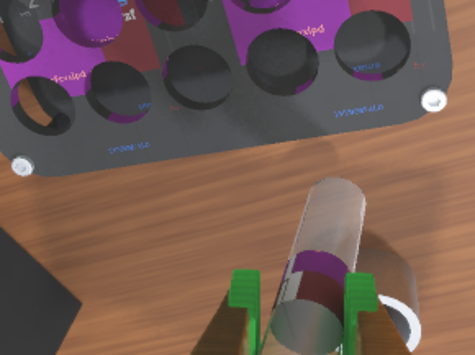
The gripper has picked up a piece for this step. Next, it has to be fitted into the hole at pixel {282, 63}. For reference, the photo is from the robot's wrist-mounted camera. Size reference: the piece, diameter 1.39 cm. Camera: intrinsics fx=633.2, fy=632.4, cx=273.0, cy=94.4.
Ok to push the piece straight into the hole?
Not yet. Tilt the piece's rear end 6 degrees right, pivoting on its leading end. Shift the piece 1.78 cm left and 2.96 cm toward the camera. Then push it straight in.
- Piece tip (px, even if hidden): [337, 199]
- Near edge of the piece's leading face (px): [341, 178]
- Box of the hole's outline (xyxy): [245, 28, 318, 96]
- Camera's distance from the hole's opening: 14.9 cm
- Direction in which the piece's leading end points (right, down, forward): [0.23, -0.43, 0.87]
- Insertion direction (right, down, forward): [0.13, -0.45, 0.89]
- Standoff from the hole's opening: 0.91 cm
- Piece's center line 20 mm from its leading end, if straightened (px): [334, 254]
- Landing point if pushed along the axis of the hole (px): [338, 178]
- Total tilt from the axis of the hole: 6 degrees
